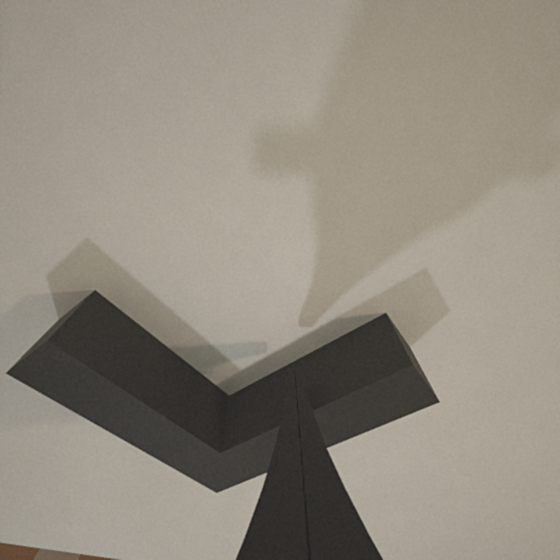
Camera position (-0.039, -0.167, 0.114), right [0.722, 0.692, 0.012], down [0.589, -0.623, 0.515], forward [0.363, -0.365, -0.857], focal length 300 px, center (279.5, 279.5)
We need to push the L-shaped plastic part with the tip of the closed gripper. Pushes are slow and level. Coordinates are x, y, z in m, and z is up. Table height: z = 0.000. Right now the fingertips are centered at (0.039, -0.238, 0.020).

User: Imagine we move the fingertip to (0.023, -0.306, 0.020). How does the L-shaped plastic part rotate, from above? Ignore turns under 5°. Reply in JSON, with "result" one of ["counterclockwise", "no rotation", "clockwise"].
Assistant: {"result": "no rotation"}

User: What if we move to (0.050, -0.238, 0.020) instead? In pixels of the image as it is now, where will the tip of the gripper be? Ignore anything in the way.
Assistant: (310, 384)

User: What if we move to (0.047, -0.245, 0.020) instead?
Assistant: (295, 388)
